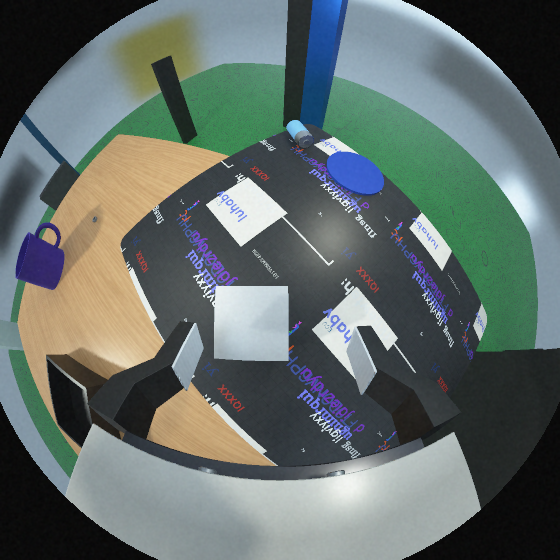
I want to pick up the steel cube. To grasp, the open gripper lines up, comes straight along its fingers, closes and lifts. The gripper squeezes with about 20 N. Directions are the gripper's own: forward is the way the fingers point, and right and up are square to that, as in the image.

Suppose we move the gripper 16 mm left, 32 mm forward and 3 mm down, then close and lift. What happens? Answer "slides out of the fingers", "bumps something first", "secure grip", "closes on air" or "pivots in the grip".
secure grip

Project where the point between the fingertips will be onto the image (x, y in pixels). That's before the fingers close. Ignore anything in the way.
(251, 309)

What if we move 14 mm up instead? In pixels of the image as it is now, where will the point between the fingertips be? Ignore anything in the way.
(275, 320)

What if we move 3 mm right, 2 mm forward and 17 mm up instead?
(282, 313)
